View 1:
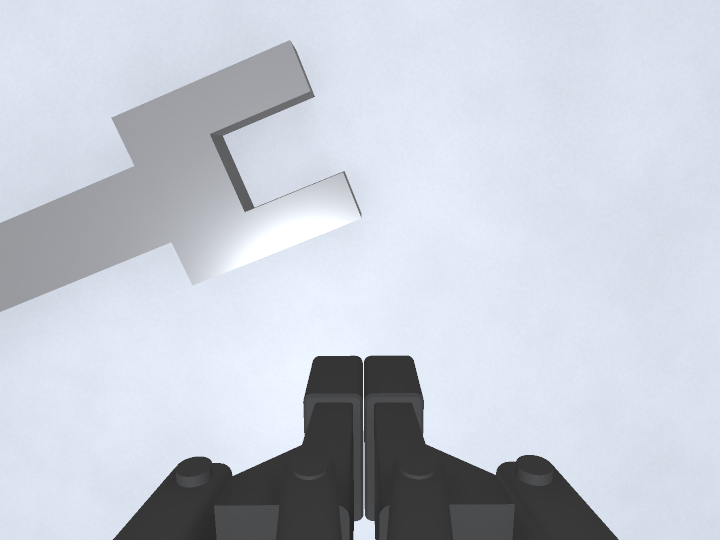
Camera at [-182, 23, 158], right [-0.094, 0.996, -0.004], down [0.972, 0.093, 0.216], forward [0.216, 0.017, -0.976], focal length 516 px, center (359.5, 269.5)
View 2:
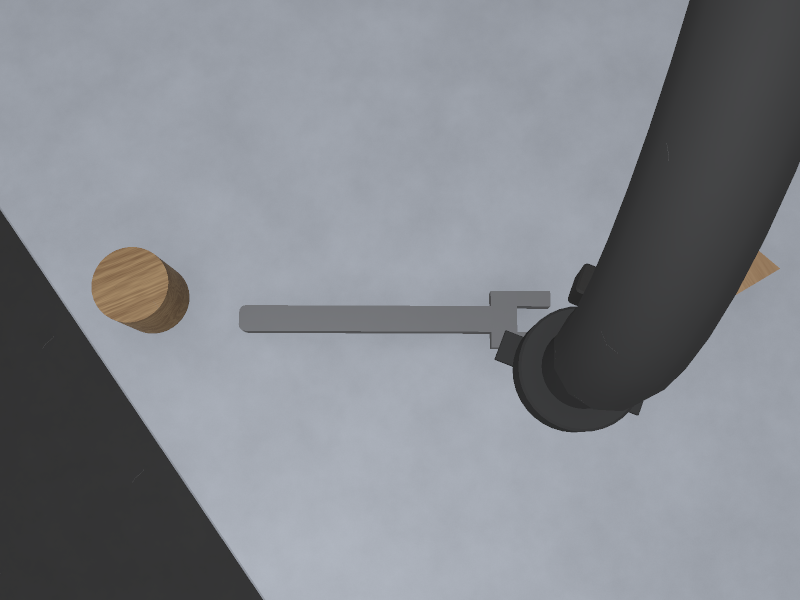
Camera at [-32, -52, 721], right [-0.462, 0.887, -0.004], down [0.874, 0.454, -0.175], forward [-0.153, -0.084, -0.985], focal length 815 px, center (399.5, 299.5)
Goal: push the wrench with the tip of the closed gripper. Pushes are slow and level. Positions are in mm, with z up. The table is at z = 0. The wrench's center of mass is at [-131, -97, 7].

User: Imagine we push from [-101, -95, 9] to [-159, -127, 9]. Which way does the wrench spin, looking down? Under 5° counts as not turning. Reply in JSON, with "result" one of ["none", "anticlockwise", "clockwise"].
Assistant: {"result": "clockwise"}
